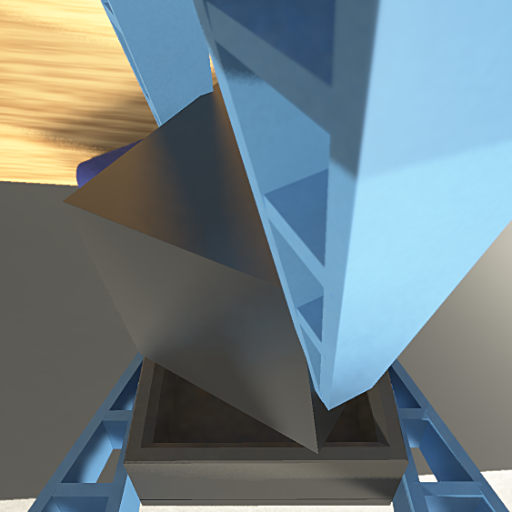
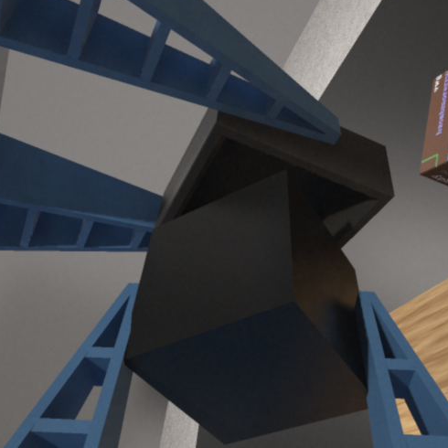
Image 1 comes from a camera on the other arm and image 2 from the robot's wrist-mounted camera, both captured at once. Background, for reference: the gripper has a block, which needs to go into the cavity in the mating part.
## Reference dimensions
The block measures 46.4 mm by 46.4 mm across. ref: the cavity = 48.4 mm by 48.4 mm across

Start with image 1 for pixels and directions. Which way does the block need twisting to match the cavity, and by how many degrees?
Counterclockwise, 33.5°
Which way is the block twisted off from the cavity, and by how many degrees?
Clockwise, 33.5°
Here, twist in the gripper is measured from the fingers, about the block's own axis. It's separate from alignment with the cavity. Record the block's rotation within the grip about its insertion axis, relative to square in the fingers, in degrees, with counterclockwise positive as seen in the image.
+31.7°
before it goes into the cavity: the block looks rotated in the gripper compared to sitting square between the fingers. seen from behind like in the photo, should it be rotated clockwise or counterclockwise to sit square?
clockwise
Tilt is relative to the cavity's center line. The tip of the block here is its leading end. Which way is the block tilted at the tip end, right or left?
Right
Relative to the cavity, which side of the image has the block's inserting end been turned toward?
Right
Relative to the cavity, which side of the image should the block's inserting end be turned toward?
Left
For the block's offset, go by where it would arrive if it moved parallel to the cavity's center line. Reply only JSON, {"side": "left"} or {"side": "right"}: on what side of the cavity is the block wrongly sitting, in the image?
{"side": "right"}
